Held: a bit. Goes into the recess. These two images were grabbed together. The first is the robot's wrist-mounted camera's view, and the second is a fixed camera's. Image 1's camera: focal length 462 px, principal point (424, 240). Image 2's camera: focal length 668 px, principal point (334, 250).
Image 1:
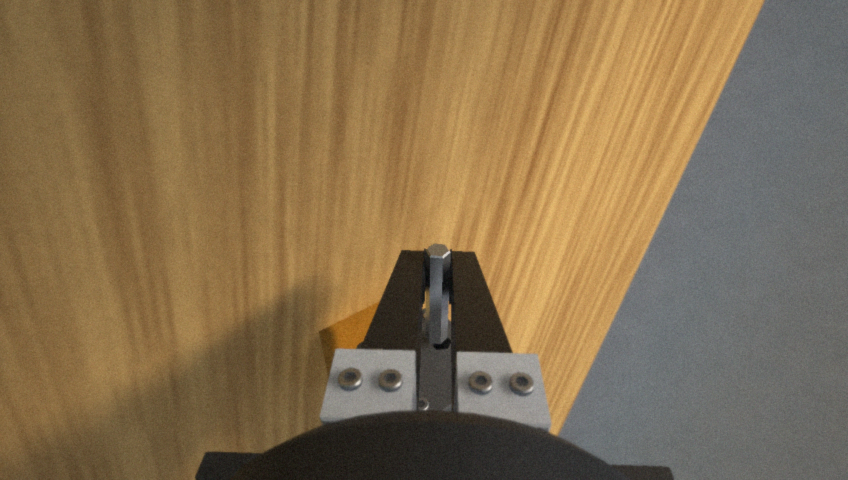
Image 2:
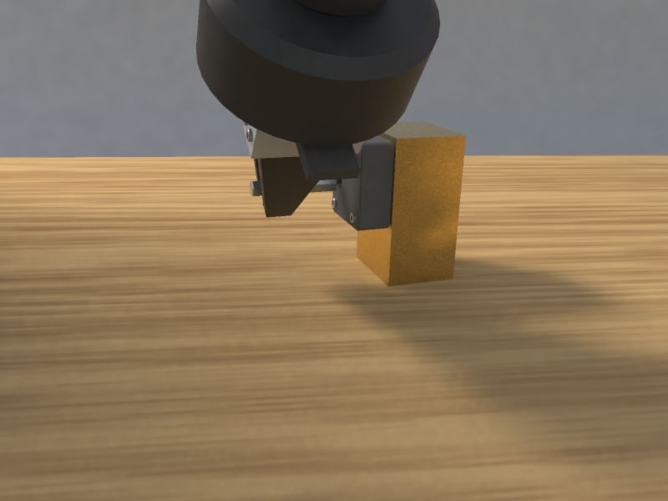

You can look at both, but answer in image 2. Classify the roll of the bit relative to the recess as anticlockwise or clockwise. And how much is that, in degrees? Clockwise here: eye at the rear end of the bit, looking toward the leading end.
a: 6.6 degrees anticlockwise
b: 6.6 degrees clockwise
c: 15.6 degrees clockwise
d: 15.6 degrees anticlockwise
c
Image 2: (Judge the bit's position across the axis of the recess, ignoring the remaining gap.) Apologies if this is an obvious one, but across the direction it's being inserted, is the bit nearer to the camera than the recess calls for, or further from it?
nearer
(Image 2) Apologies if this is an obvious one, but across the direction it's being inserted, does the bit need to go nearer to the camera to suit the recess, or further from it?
further
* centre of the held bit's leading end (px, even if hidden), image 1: (436, 337)
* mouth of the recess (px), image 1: (440, 341)
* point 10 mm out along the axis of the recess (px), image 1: (441, 322)
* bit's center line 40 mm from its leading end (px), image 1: (437, 250)
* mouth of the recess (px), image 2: (339, 180)
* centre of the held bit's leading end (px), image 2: (334, 183)
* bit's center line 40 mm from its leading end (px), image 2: (251, 188)
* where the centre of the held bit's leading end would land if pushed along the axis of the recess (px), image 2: (340, 183)
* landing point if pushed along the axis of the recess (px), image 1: (436, 342)
